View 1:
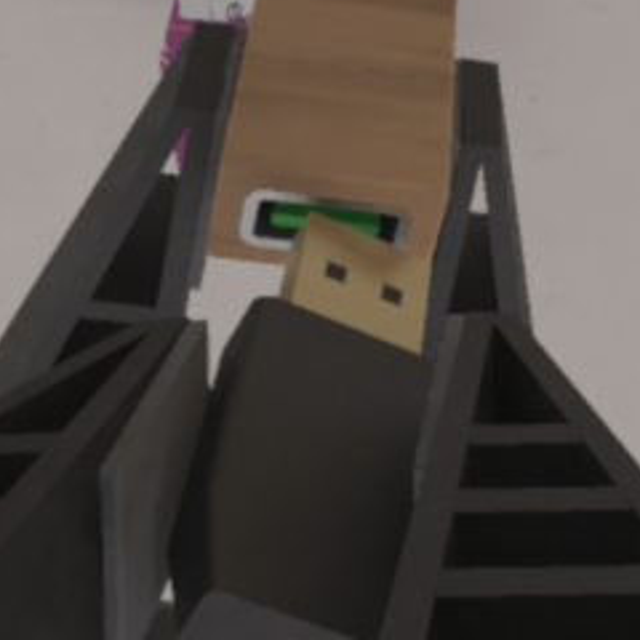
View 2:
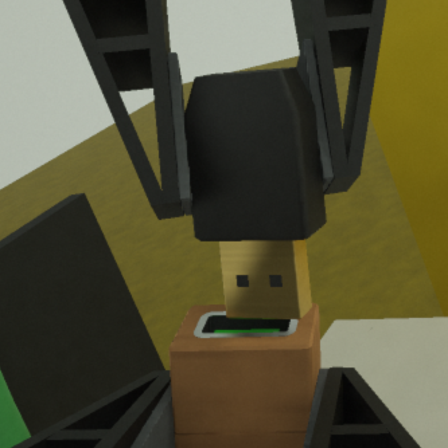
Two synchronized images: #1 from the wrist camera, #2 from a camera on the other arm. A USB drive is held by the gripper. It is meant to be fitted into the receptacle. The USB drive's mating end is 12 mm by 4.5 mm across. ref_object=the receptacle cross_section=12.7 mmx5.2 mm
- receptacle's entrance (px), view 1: (326, 225)
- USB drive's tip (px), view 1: (361, 252)
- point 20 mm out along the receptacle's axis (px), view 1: (299, 436)
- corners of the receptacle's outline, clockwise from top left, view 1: (258, 197), (401, 215), (391, 253), (251, 236)
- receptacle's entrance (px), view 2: (247, 323)
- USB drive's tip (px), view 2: (269, 313)
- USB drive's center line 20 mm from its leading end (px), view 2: (256, 179)
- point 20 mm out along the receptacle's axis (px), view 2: (240, 195)
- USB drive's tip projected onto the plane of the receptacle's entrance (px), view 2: (270, 325)
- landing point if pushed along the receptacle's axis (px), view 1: (363, 234)

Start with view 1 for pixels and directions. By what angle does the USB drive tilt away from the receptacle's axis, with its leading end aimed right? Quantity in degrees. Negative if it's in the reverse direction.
+3.7

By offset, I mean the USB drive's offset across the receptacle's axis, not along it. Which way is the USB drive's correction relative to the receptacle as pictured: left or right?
Left

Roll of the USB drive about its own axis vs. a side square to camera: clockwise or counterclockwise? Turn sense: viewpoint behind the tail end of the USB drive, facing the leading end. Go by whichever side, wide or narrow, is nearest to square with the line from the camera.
clockwise

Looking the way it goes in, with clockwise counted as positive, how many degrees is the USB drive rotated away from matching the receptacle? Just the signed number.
+15.5

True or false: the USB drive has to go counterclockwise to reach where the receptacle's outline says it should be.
True.

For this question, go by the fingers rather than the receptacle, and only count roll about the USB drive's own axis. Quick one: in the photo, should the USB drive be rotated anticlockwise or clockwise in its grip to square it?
It should be rotated anticlockwise in its grip.

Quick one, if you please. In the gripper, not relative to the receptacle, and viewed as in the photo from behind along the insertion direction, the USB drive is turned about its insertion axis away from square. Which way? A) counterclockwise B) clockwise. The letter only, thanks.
B

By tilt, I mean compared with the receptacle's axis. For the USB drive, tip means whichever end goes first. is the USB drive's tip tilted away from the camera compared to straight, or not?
yes

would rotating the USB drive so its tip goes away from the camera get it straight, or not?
no

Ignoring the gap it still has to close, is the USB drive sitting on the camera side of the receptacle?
No

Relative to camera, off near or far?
Far

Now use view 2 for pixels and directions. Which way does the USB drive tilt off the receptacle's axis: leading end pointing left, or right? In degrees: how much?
right, 2.9 degrees

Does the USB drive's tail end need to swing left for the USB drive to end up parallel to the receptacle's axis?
no
